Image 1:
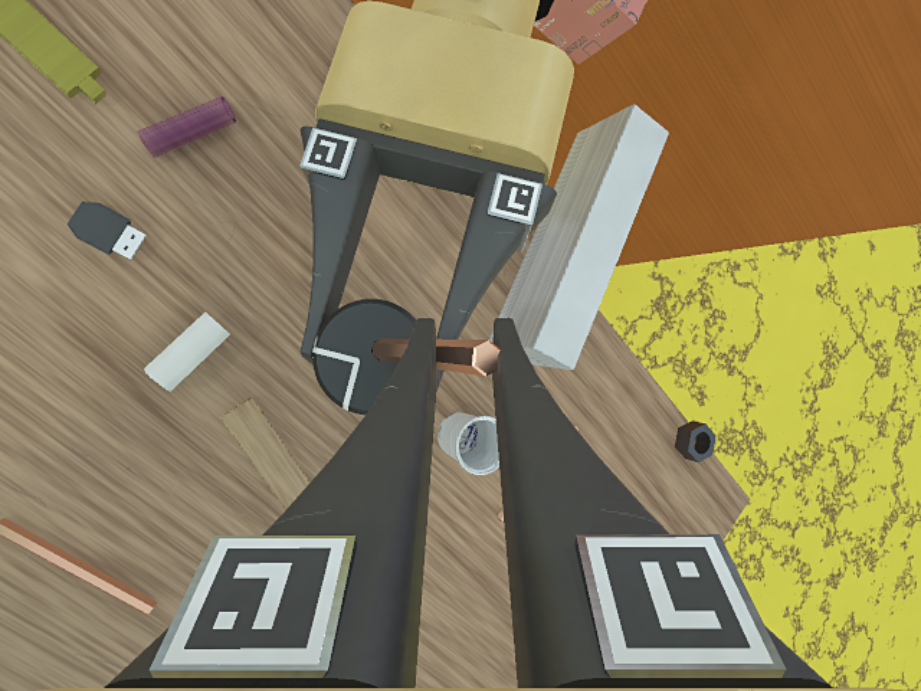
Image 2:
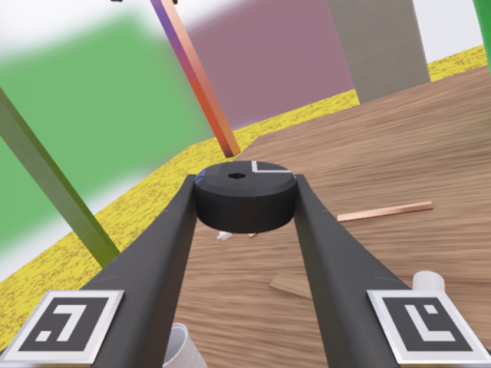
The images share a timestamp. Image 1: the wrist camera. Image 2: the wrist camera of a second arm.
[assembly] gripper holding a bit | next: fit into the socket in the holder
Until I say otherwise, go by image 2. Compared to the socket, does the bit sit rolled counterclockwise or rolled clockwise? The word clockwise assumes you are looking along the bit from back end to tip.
Counterclockwise
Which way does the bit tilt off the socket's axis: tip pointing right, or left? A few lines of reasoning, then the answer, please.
Tip at (233, 154)
50 mm back along its center line: (169, 19)
If it were straight, that would be at (231, 5)
The difference has a component of 61.9 px left
At about 3.08 px/mm, that's 61.9 / 3.08 = 20.1 mm
Its back end leans asin(20.1 / 50) = 24° that way, so its tip points right
Final answer: Right
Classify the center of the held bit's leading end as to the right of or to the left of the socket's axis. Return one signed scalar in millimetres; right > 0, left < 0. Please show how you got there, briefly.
Tip at (233, 154), socket at (236, 175)
Gap along the axis ≈ 8.6 mm
Pushed straight in, it lands at (233, 175)
Its miss has a component of 3.2 px left
Scale that way ≈ 2.55 px/mm
Offset = 3.2 / 2.55 = 1.3 mm
Final answer: -1.3
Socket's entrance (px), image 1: (381, 349)
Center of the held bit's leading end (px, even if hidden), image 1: (381, 349)
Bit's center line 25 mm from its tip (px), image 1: (404, 351)
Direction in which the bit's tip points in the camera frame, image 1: [-0.39, -0.02, 0.92]
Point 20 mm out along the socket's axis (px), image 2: (236, 124)
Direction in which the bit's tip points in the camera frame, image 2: [0.40, 0.85, 0.35]
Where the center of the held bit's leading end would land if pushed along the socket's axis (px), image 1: (385, 350)
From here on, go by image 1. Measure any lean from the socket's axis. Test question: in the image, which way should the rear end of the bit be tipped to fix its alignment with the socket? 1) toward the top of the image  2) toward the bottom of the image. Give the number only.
1
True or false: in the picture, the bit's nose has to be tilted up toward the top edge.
False
